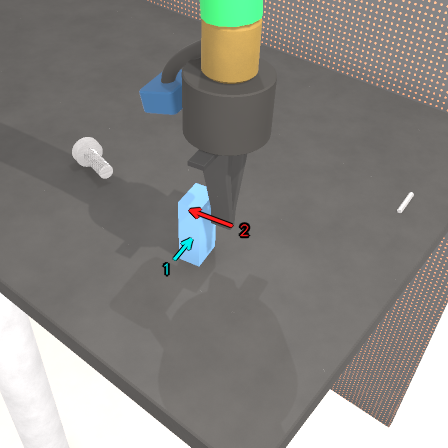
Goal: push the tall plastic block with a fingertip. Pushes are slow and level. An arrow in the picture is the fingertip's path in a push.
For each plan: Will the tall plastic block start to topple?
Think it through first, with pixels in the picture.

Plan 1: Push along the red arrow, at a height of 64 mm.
Center of mass: [197, 225]
Path: [231, 225] to [190, 210]
The push is 64 mm up, and the edge of the base is 13 mm past the center of mass.
Tipping takes table friction over about 0.2, and most tables have more.
Answer: Yes.
